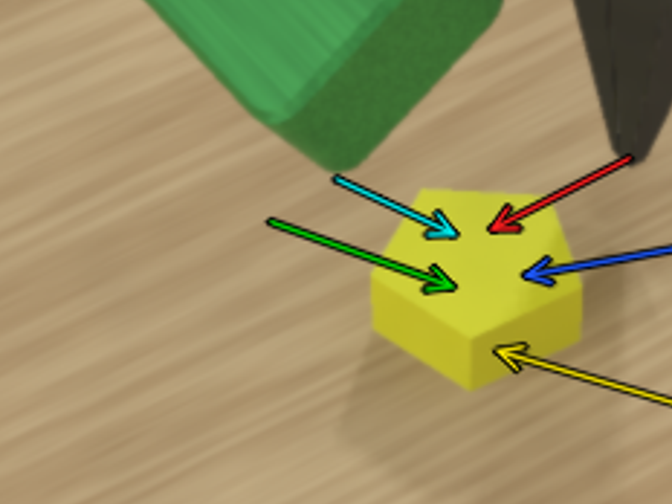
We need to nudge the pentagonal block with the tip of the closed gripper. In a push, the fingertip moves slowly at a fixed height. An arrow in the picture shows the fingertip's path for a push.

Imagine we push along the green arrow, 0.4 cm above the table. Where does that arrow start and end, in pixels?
From [270, 221] to [451, 286]

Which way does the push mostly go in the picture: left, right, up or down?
right

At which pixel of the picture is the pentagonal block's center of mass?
[479, 283]

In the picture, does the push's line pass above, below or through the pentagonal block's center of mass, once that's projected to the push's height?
Through it

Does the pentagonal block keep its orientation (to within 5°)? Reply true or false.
true
